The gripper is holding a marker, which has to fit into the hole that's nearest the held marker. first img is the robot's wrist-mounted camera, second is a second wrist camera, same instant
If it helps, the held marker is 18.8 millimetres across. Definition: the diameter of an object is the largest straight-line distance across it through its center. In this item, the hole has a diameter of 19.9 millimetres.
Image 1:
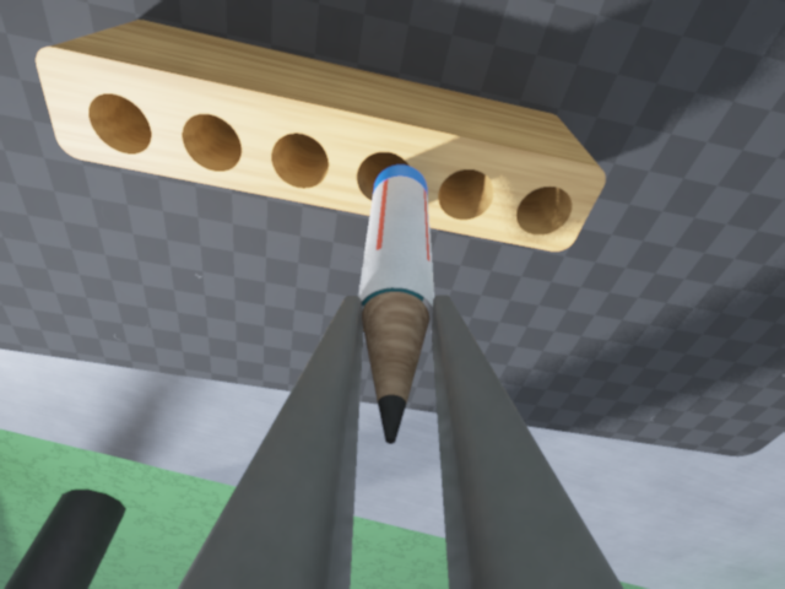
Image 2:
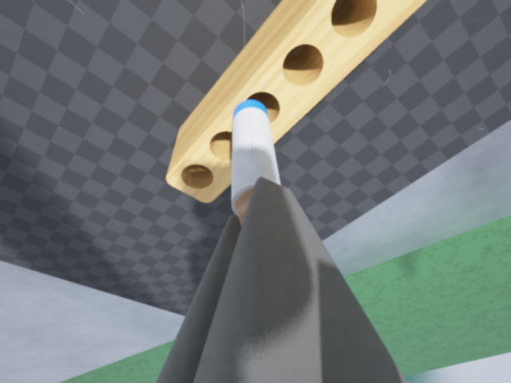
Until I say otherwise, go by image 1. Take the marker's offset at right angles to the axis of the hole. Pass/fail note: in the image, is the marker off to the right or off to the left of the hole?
Off to the right

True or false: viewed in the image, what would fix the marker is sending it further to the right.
False

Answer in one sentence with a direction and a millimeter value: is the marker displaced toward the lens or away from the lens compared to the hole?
It is displaced 3.3 mm away from the lens.
